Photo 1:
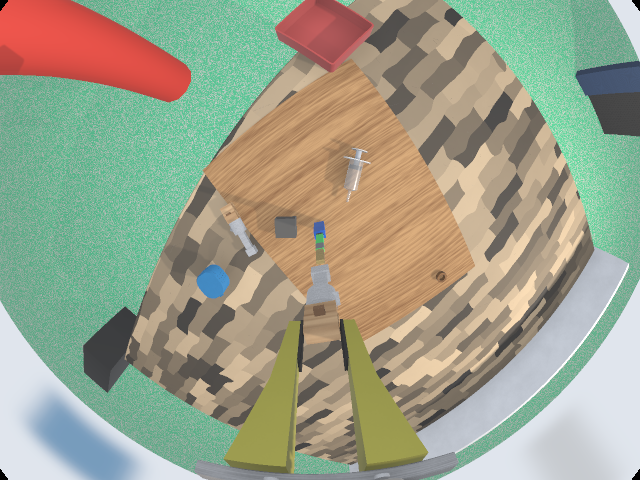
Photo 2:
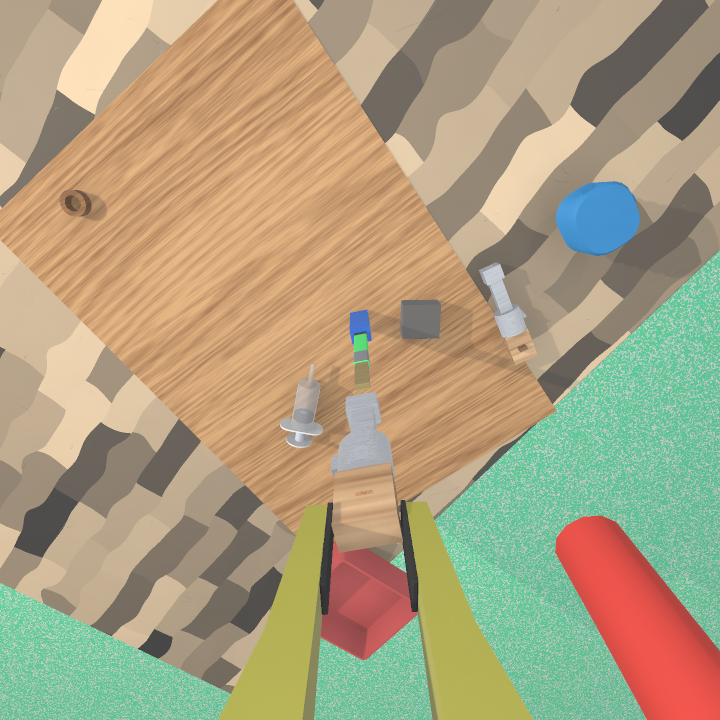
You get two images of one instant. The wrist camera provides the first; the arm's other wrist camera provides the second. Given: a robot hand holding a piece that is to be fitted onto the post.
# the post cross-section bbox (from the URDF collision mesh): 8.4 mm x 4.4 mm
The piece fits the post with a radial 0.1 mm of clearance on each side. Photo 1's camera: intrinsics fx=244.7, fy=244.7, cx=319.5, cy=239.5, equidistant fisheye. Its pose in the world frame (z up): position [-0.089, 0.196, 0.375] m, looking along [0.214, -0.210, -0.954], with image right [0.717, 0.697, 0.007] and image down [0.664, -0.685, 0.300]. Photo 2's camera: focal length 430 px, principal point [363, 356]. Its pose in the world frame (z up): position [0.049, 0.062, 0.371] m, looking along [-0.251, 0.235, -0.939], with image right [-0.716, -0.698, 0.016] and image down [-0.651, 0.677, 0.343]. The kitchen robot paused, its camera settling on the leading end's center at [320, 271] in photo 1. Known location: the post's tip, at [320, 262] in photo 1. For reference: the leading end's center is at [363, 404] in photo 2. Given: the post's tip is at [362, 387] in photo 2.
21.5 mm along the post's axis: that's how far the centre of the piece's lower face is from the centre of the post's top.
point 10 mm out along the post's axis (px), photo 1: [320, 266]
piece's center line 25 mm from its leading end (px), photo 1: [321, 283]
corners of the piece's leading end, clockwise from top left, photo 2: [345, 396], [376, 391], [380, 411], [350, 417]
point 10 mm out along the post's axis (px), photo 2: [362, 394]
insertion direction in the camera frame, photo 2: [-0.02, -0.34, 0.94]
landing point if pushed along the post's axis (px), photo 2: [362, 387]
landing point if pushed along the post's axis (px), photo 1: [320, 262]
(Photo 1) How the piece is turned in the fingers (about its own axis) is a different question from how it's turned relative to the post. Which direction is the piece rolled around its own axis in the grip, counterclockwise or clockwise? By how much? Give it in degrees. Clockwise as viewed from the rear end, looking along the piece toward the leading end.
9.7° counterclockwise
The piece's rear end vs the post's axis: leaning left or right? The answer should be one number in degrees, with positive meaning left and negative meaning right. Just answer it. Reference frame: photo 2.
0.0
